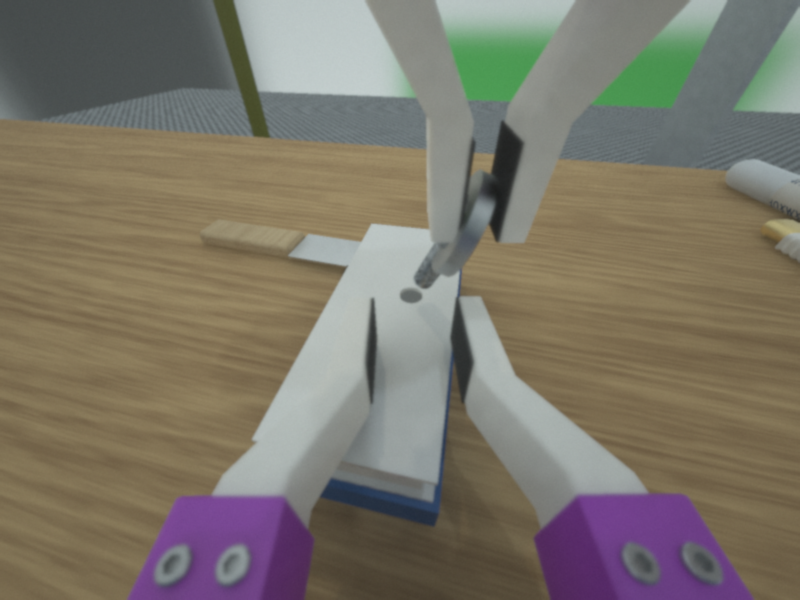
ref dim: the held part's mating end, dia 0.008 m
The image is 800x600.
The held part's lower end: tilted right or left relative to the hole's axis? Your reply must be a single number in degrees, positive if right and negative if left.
-19
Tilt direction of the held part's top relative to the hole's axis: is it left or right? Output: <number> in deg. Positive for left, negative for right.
-19
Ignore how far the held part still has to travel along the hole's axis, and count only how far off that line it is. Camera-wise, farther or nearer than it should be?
Nearer
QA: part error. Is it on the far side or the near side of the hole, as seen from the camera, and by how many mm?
Near side, 1.6 mm
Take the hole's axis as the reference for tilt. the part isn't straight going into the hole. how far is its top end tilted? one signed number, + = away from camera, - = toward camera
-18°
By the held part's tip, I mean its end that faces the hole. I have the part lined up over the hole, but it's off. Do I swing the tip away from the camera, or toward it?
Toward the camera.
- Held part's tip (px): (422, 280)
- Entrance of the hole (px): (411, 294)
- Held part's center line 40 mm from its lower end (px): (477, 203)
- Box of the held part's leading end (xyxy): [413, 271, 432, 289]
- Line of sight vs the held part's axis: 38 degrees
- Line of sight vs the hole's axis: 48 degrees
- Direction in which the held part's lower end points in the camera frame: [-0.29, 0.46, 0.84]
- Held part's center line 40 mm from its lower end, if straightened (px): (429, 171)
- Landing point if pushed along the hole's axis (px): (421, 298)
